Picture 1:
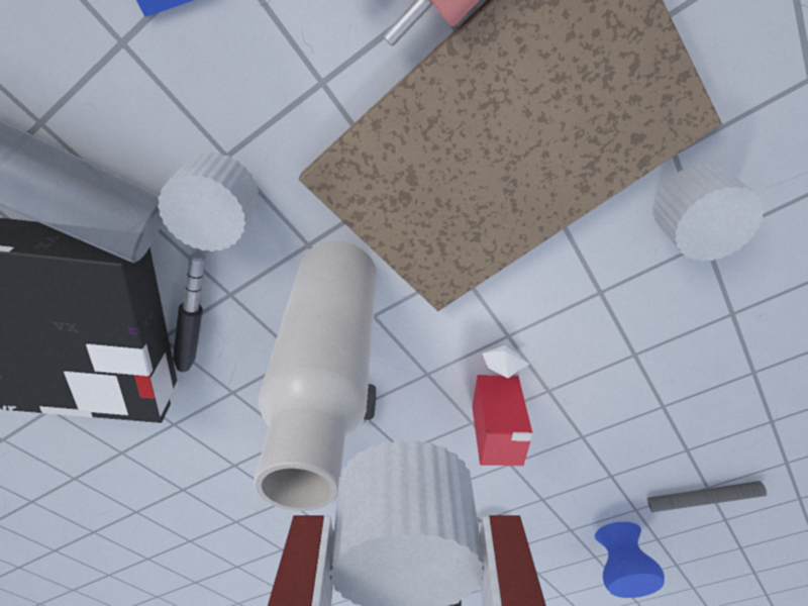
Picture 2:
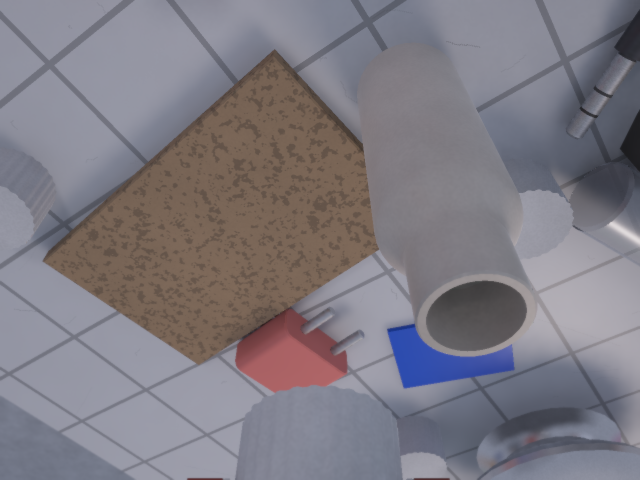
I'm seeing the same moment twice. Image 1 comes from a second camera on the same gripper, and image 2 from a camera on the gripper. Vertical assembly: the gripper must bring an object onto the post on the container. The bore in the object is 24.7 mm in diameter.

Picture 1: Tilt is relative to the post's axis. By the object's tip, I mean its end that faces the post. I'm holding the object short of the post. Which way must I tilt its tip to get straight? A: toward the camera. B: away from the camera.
A
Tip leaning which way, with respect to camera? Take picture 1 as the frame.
Away from the camera.
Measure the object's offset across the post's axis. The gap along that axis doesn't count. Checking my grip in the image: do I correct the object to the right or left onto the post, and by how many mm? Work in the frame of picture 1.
Left, 26.8 mm
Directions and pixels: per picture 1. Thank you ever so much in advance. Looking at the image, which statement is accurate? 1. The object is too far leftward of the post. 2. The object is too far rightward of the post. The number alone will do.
2
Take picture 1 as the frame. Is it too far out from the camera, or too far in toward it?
Too far in toward the camera, 23.7 mm.
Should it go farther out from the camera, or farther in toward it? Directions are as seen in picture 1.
Farther out from the camera, 23.7 mm.
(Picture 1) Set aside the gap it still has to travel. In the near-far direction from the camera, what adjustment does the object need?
Move it farther from the camera.
